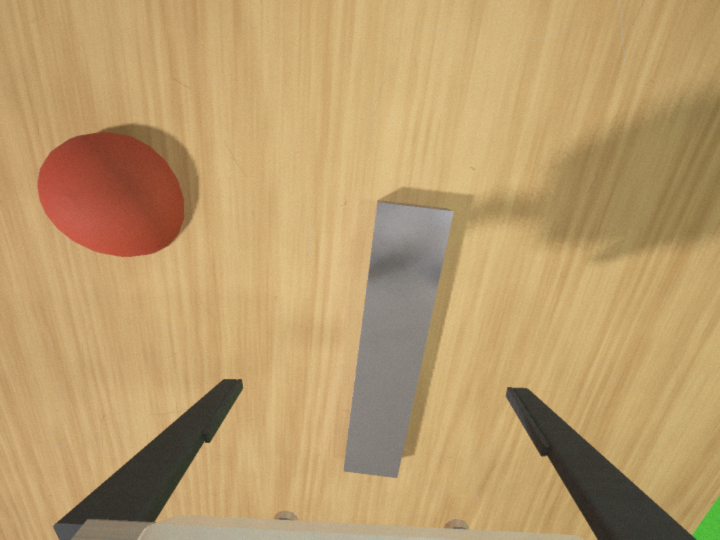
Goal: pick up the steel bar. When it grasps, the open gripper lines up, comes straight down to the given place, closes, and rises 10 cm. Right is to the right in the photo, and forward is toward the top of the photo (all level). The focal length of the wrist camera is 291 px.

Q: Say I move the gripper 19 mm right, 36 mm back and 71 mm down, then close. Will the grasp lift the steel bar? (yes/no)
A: yes

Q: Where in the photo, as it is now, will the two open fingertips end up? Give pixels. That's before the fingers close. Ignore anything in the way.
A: (320, 357) and (481, 361)

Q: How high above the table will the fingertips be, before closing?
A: 3 mm

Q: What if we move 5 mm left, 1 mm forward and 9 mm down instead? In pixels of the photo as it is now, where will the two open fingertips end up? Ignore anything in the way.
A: (240, 366) and (484, 373)

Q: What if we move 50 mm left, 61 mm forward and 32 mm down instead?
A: (151, 225) and (384, 226)
